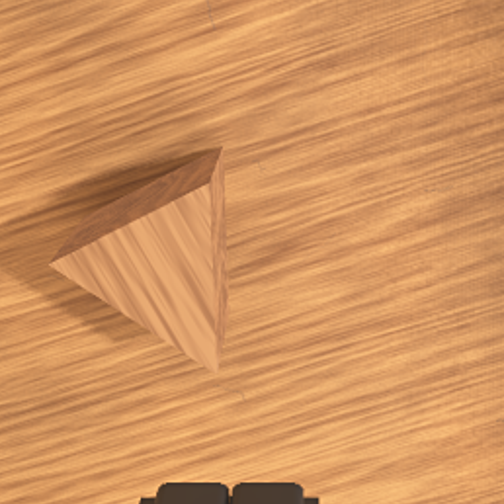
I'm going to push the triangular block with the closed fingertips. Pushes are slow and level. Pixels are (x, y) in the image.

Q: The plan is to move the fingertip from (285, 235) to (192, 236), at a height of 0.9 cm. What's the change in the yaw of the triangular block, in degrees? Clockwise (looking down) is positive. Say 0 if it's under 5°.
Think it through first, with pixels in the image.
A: In the image, it goes mostly left.
The center of mass is at (169, 249). Projected to the push's height, it's at (175, 236).
The push's line passes through the center of mass.
Pushing left, through the center of mass, slides it with almost no turn.
Answer: 0
